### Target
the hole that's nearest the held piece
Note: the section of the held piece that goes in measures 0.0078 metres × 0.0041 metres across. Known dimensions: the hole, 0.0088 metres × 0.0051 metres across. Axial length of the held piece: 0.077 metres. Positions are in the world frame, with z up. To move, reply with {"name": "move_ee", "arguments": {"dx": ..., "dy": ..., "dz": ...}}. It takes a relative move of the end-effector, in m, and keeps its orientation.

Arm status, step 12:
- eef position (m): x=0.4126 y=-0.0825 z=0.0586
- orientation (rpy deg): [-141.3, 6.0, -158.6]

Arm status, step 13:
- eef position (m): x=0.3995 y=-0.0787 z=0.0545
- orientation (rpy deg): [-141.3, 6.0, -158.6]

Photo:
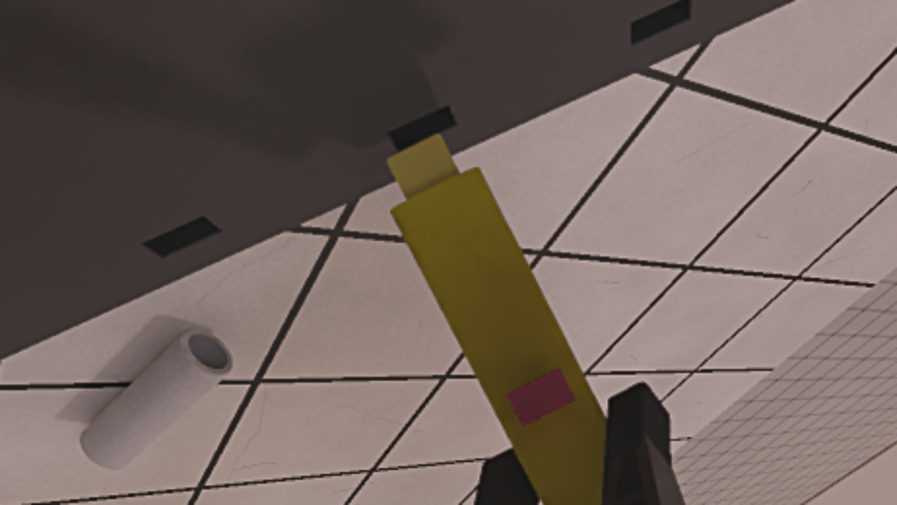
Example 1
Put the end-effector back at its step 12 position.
{"name": "move_ee", "arguments": {"dx": 0.0131, "dy": -0.0038, "dz": 0.0041}}
